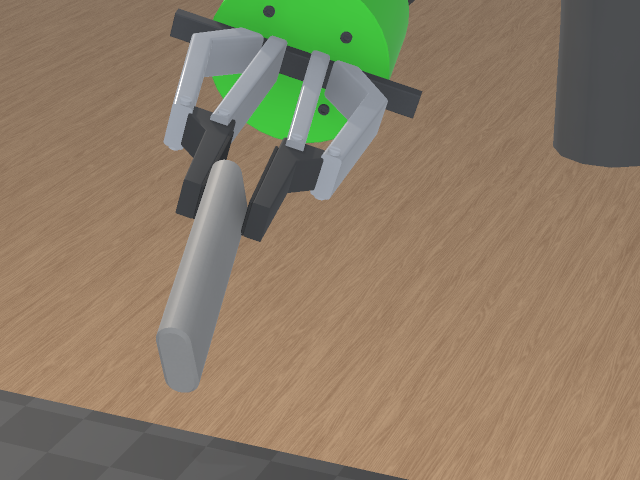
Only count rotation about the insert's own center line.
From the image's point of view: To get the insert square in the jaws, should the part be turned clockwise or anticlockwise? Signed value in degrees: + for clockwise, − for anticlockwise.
+20
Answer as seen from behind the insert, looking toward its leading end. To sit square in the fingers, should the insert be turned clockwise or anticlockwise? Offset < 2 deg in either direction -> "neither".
anticlockwise
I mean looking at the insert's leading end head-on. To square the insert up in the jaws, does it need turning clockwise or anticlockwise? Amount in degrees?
clockwise, 20 deg
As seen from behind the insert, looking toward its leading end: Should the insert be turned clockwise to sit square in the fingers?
no
